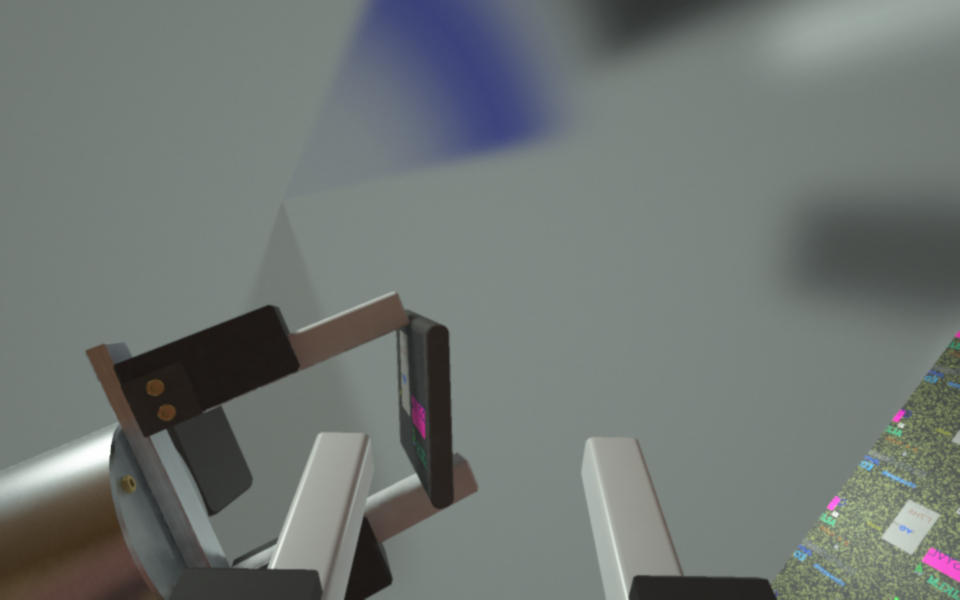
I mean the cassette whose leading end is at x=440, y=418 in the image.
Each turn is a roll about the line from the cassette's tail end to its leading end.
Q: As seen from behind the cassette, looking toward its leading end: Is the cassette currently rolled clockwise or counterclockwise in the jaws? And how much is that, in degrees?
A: 20 degrees counterclockwise
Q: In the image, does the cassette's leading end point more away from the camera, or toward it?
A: toward
